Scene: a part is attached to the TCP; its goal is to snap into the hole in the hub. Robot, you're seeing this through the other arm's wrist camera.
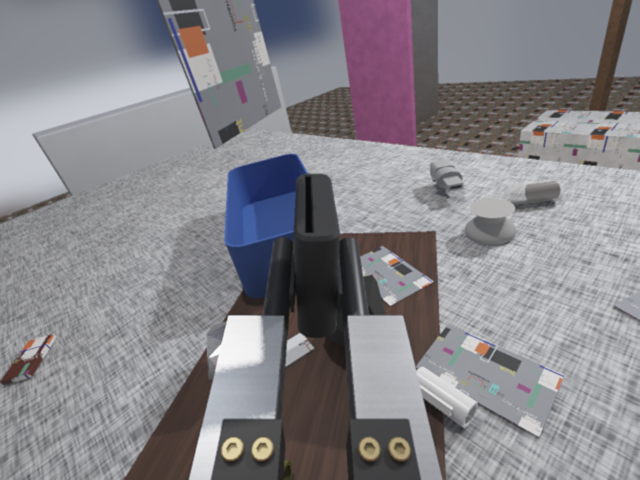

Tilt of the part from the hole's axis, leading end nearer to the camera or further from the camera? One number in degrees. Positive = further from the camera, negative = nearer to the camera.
-2
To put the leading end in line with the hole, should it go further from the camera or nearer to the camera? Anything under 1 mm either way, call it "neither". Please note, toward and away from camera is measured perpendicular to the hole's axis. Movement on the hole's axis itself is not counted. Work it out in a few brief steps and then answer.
Leading end at x=252, y=125, hole at x=308, y=199
Gap along the axis ≈ 30.1 mm
Pushed straight in, it lands at x=259, y=191
Its miss has a component of 9.9 px further from the camera
Scale that way ≈ 0.94 px/mm
Offset = 9.9 / 0.94 = 10.5 mm
=> nearer
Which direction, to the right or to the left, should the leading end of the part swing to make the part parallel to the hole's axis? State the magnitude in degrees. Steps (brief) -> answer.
Leading end at x=252, y=125
30 mm back along its center line: x=226, y=44
If it were straight, that would be at x=244, y=41
The difference has a component of 17.9 px to the left
At about 2.75 px/mm, that's 17.9 / 2.75 = 6.5 mm
Its back end leans asin(6.5 / 30) = 13° that way, so its leading end points to the right
=> left, 13°
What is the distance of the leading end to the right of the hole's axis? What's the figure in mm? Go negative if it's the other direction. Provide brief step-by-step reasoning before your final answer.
Leading end at x=252, y=125, hole at x=308, y=199
Gap along the axis ≈ 30.1 mm
Pushed straight in, it lands at x=259, y=191
Its miss has a component of 48.6 px to the left
Scale that way ≈ 2.22 px/mm
Offset = 48.6 / 2.22 = 21.9 mm
=> -21.9
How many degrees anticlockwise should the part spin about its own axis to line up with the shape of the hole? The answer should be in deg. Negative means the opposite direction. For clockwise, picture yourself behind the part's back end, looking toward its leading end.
+23
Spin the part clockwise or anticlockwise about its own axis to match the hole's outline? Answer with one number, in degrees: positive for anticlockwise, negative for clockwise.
+23
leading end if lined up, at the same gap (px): x=307, y=130
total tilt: 13°
